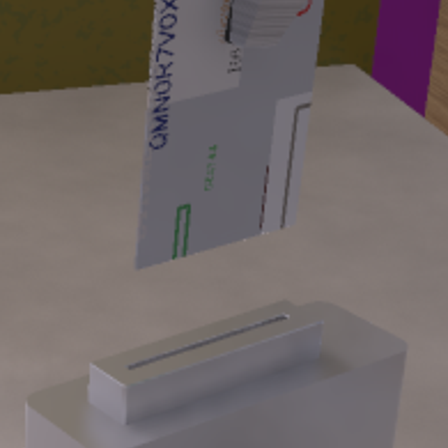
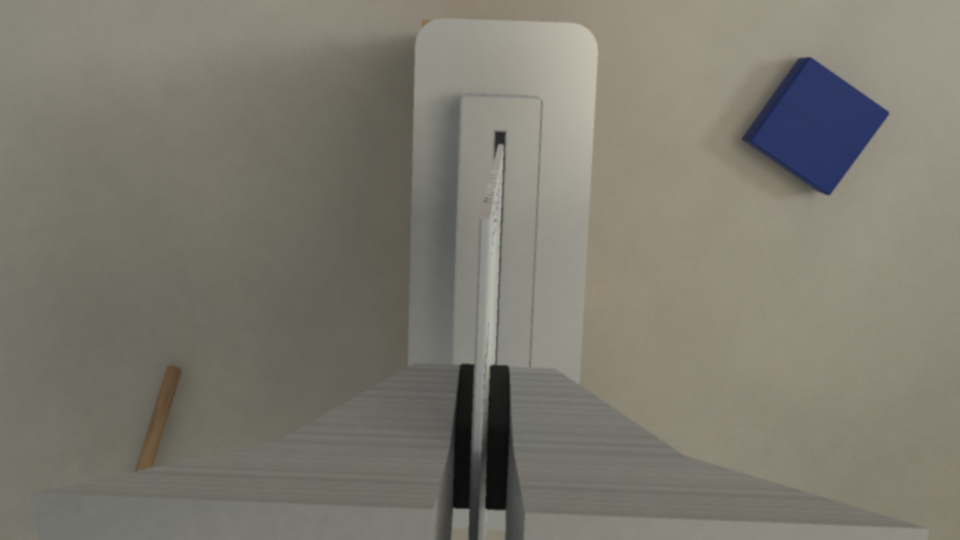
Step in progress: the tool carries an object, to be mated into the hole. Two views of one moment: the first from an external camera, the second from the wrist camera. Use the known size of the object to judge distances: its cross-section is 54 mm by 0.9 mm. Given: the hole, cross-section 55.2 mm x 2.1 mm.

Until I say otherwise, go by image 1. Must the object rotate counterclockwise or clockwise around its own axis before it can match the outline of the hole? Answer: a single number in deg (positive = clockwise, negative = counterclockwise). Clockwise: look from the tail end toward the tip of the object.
0
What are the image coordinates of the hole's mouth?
(209, 340)
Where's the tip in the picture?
(216, 246)
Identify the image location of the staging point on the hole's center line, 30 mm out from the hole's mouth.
(216, 240)
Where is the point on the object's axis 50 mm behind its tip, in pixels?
(235, 65)
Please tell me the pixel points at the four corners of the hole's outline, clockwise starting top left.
(126, 365), (282, 314), (288, 317), (131, 368)
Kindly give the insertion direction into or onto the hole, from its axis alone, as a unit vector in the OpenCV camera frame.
[0.04, 0.87, 0.48]
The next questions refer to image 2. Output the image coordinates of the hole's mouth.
(495, 270)
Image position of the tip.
(495, 300)
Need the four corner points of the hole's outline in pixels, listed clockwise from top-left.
(495, 133), (505, 133), (495, 401), (484, 400)
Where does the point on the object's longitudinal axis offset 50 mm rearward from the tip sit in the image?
(486, 389)
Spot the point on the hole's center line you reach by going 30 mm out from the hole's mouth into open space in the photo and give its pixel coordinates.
(495, 302)
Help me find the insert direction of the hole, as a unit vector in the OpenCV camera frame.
[0.01, -0.18, 0.98]
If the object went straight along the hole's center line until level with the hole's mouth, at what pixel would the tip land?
(495, 270)
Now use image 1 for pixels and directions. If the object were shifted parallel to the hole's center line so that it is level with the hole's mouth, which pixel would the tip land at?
(209, 340)
